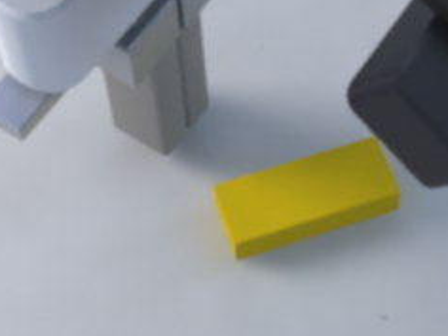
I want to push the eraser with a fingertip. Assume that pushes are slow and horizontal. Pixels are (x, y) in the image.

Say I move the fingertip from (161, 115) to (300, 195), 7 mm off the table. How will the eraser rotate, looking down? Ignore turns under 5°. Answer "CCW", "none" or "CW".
CCW
